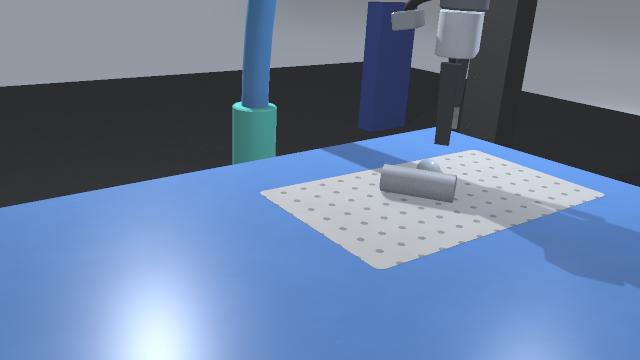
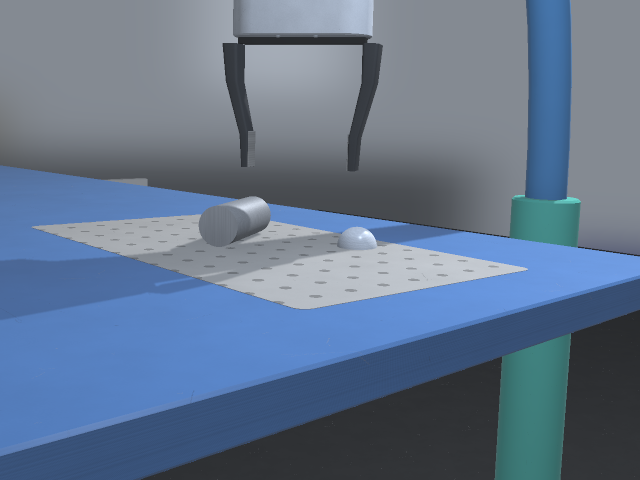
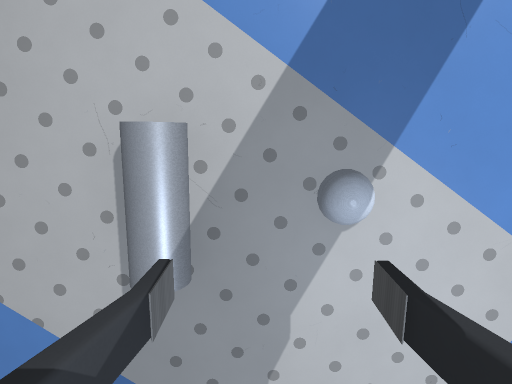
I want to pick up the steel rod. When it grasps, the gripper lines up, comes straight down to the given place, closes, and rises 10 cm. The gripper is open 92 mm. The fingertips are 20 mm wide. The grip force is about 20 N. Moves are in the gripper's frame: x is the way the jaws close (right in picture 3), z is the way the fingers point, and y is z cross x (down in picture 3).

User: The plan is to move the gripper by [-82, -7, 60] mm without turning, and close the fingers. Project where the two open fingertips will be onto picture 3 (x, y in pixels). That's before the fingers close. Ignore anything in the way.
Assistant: [69, 225] and [213, 226]

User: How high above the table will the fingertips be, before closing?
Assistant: 13 mm

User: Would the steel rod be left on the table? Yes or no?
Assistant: No

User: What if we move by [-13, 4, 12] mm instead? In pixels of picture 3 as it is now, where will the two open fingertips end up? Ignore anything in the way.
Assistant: [153, 274] and [337, 276]

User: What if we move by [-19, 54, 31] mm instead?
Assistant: [158, 341] and [316, 342]

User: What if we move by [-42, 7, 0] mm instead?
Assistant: [85, 292] and [282, 293]
